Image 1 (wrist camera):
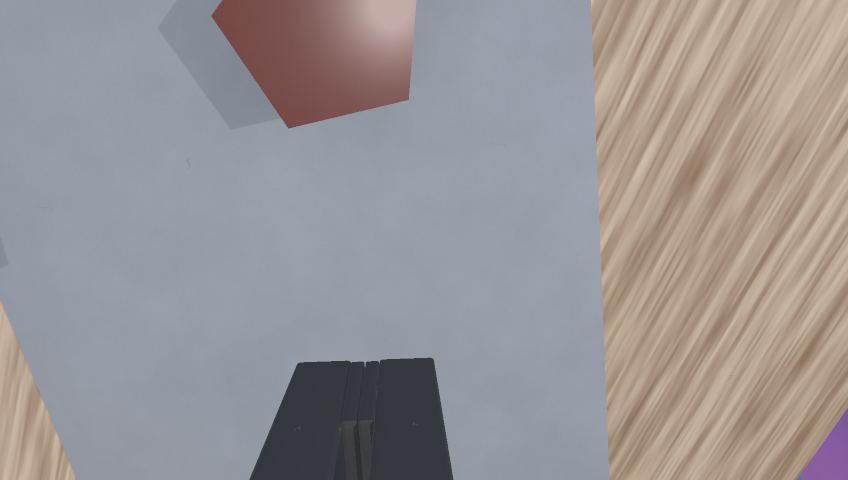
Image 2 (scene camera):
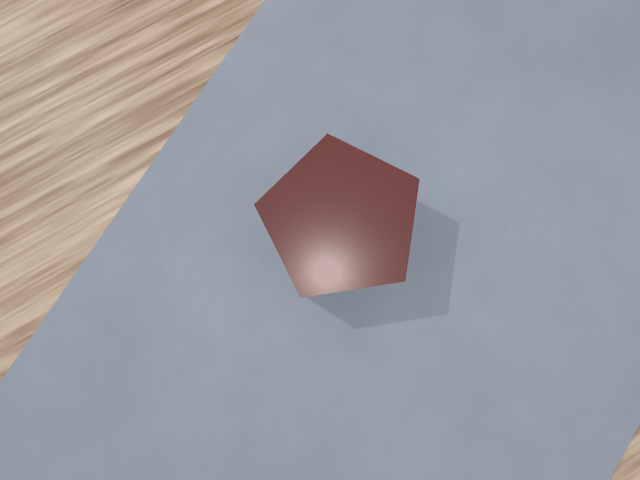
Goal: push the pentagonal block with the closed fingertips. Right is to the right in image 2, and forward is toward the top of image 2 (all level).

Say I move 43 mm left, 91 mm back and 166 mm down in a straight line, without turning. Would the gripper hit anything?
Yes
